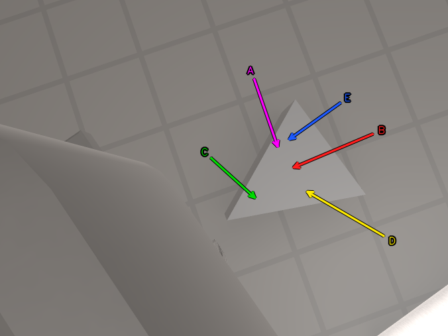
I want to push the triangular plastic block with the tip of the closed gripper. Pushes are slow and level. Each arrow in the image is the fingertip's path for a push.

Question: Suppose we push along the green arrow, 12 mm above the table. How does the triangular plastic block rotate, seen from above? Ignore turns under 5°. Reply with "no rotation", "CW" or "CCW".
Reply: CCW
